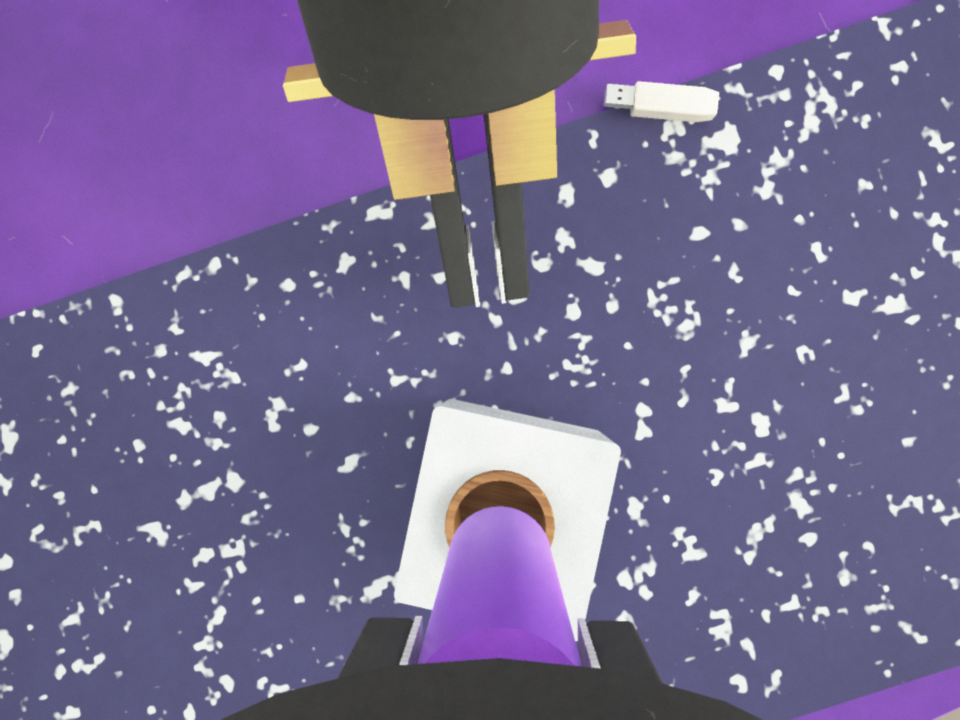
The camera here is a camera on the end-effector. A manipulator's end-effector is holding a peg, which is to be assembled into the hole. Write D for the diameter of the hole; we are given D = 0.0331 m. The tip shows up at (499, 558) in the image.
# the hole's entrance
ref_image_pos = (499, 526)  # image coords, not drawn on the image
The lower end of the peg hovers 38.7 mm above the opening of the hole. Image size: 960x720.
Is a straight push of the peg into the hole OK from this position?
Yes. It's lined up and straight, so slide it straight in.
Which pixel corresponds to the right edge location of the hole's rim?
(545, 527)
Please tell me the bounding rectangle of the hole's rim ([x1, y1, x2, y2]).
[453, 480, 545, 572]
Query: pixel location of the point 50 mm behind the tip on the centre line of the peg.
(499, 618)
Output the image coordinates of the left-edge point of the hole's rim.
(453, 526)
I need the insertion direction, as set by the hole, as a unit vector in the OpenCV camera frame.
[0.03, 0.01, 1.00]
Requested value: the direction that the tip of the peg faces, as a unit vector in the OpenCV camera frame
[0.02, 0.01, 1.00]
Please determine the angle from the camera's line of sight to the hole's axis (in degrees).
13 degrees
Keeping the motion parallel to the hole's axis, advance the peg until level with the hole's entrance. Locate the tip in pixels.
(500, 527)
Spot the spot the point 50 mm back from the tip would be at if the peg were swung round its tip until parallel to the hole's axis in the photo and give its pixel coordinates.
(498, 618)
